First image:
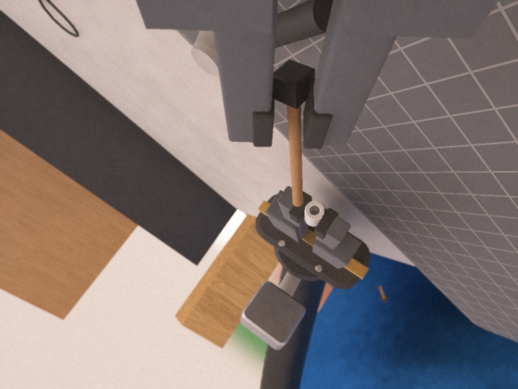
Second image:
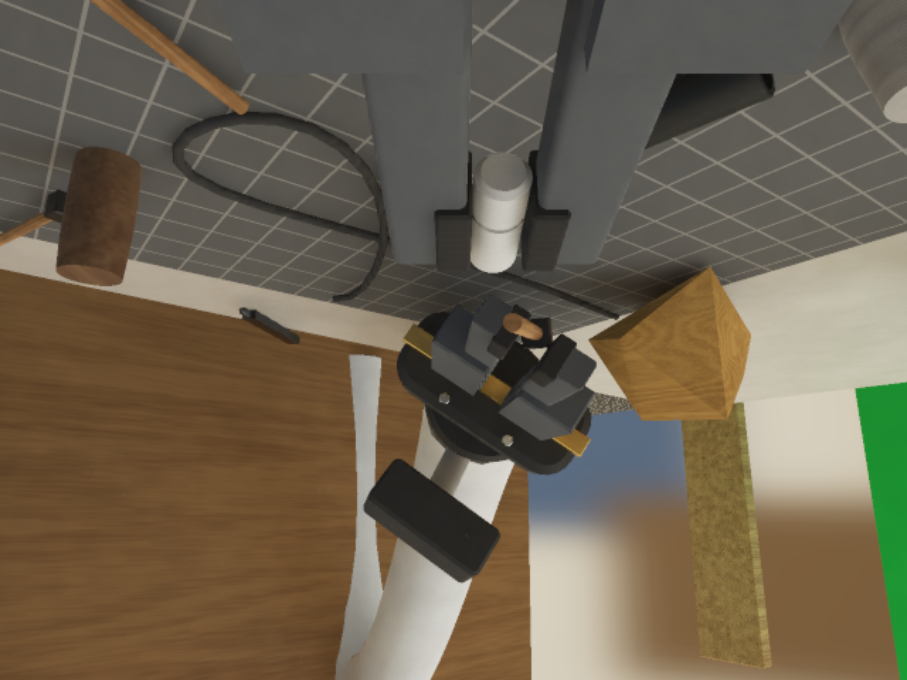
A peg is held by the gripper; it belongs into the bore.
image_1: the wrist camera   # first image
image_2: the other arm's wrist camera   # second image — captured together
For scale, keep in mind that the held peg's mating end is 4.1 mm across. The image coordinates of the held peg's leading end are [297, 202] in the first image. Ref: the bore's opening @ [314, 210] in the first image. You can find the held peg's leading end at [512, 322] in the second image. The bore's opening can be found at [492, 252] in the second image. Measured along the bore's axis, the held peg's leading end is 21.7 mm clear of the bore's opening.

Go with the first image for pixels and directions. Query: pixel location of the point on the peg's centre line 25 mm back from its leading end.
[296, 161]
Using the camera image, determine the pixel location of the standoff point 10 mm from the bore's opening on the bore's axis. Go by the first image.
[315, 206]
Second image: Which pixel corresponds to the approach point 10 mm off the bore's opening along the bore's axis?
[488, 277]
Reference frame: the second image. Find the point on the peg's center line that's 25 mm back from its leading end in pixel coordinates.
[525, 328]
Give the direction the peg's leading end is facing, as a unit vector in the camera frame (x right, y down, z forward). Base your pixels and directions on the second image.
[-0.22, -0.03, -0.97]
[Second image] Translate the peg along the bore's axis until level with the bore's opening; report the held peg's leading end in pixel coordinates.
[524, 274]
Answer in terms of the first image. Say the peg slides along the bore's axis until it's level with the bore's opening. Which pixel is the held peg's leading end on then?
[298, 211]
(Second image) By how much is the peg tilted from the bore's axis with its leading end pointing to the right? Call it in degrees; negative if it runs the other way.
-9
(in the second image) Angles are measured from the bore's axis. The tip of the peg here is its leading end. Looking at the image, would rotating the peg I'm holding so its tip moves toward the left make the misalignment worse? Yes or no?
Yes
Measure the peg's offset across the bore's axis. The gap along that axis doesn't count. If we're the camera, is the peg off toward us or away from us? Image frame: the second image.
toward us
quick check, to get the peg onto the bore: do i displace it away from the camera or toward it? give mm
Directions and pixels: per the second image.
away from the camera, 3.3 mm
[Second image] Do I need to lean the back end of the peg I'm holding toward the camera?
Yes.
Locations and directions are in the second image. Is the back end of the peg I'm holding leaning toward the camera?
No.
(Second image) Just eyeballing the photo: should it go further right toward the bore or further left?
It should go further left.
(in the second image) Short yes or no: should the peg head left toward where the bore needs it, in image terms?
Yes
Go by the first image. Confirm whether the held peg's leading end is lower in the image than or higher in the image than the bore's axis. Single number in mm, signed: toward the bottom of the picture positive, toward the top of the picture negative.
0.4
